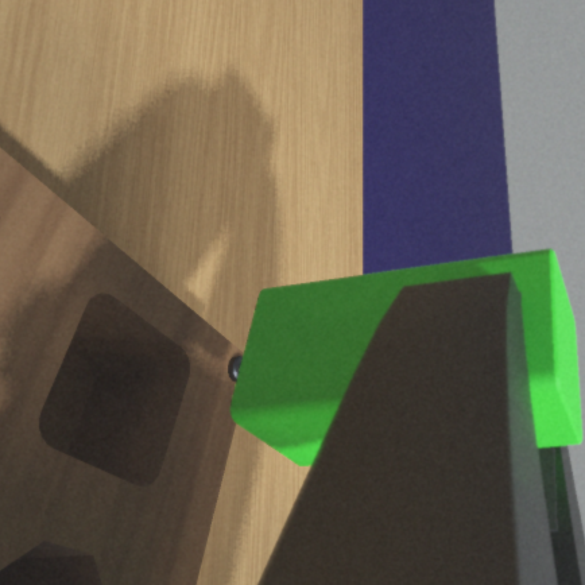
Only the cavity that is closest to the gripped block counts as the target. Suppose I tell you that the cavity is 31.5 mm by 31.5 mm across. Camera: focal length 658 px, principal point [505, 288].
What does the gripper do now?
It's lined up and straight, so slide it straight in.

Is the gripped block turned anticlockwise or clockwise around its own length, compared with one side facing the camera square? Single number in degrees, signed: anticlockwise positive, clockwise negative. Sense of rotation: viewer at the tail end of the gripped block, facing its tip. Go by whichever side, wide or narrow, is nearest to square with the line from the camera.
-29
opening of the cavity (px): [125, 391]
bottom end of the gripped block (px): [282, 379]
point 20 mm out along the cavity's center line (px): [214, 381]
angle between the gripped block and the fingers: 90 degrees
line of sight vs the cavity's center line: 48 degrees
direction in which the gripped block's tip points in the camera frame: [-0.97, 0.13, 0.19]
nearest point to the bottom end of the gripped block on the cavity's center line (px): [280, 374]
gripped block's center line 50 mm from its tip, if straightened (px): [539, 351]
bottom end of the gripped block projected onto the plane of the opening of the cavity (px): [128, 396]
